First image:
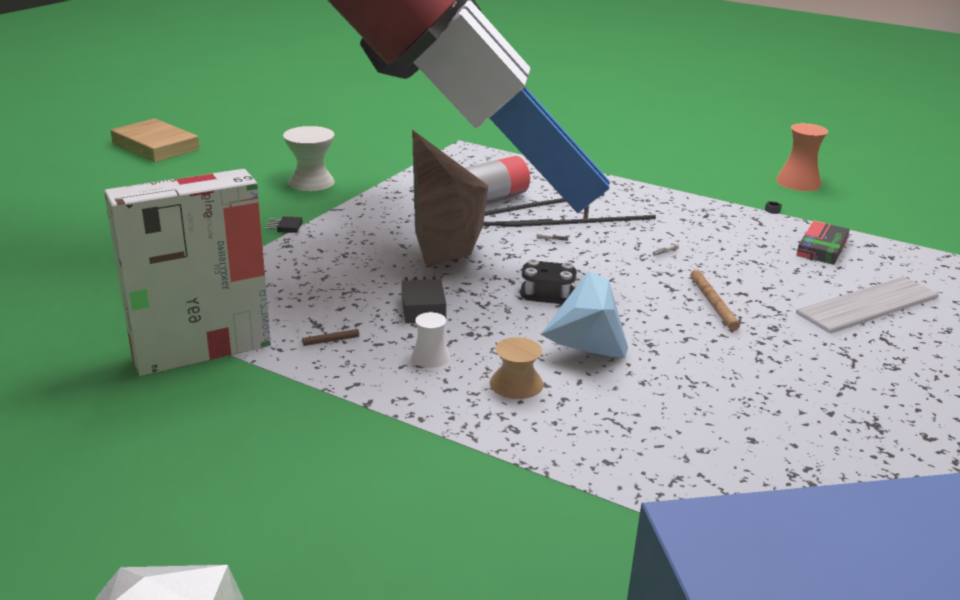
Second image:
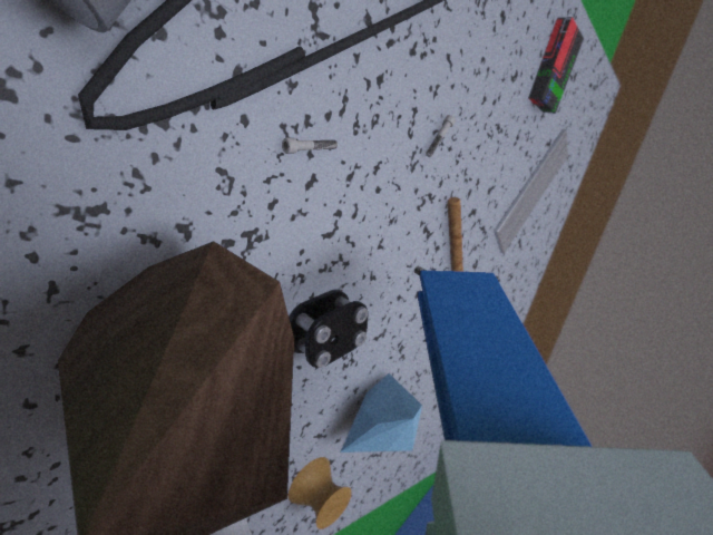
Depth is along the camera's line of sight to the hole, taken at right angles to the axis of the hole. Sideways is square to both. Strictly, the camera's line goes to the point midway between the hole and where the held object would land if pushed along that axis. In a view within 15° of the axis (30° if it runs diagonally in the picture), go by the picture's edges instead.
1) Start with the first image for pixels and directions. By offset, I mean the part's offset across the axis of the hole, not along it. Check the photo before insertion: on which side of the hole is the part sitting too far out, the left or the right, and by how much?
The right, 20.4 mm

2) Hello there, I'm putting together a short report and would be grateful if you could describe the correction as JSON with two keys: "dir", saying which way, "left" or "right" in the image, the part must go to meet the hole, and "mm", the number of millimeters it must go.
{"dir": "left", "mm": 20.4}

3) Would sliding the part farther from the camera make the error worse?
Yes

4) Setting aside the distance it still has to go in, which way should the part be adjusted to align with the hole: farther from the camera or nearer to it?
Nearer

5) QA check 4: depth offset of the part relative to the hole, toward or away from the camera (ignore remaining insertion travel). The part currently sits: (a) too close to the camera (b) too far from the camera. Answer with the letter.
b
